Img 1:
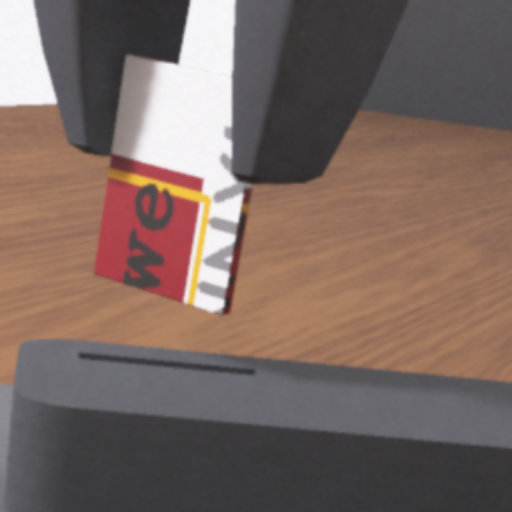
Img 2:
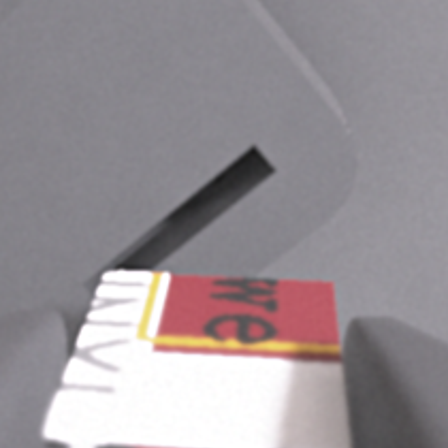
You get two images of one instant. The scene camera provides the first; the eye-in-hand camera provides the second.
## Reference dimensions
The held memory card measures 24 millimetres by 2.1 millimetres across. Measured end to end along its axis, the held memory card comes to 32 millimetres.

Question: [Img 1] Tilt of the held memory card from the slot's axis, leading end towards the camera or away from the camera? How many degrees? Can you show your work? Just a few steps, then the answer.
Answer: If it were straight, the held memory card would be seen about 80° from end-on
It's seen about 79° from end-on
Its rear end leans 80 - 79 = 1° towards the camera, so its leading end points away from the camera
Answer: 1 degree away
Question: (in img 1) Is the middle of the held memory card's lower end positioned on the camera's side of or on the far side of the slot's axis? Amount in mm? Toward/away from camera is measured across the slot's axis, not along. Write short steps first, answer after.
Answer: Img 1: leading end at (160, 293), slot at (168, 364)
Img 2: leading end at (217, 284), slot at (176, 229)
Let g be the gap along the axis, d the offset away from img 1's camera, and s the offset to the right in img 1
s ≈ -2.3 mm
In img 1 it looks 10.0 mm out along the axis: 0.97 g + 0.22 d = 10.0
In img 2 it looks 5.2 mm across the axis (right is positive): 0.69 d - 0.72 s = 5.2
Solving: g = 9.1 mm, d = 5.1 mm
Answer: 5.1 mm to the far side
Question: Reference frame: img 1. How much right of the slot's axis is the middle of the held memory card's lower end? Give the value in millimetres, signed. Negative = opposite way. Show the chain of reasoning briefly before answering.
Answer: Leading end at (160, 293), slot at (168, 364)
Gap along the axis ≈ 9.0 mm
Pushed straight in, it lands at (153, 354)
Its miss has a component of 15.5 px left
Scale that way ≈ 6.87 px/mm
Offset = 15.5 / 6.87 = 2.3 mm
Answer: -2.3
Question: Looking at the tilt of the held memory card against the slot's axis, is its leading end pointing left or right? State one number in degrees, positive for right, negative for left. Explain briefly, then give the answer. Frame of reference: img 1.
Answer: Leading end at (160, 293)
30 mm back along its center line: (194, 84)
If it were straight, that would be at (183, 82)
The difference has a component of 11.0 px right
At about 7.17 px/mm, that's 11.0 / 7.17 = 1.5 mm
Its rear end leans asin(1.5 / 30) = 3° that way, so its leading end points left
Answer: -3
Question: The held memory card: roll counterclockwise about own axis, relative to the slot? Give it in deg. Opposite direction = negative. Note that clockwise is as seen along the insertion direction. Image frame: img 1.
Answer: -41
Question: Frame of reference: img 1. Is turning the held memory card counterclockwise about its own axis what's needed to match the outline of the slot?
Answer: Yes
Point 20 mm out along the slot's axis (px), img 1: (183, 225)
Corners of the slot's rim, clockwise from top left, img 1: (78, 352), (255, 369), (258, 375), (78, 358)
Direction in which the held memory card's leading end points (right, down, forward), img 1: [-0.16, 0.93, 0.32]
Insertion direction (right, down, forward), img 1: [-0.11, 0.95, 0.31]
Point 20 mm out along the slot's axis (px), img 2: (166, 302)
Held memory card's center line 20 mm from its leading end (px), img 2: (204, 378)
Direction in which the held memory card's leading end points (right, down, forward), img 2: [0.14, -0.46, 0.88]
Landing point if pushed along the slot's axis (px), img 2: (218, 253)
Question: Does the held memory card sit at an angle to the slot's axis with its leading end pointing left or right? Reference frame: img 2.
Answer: Right
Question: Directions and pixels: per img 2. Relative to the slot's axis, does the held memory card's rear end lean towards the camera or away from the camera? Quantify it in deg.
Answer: 1 degree away
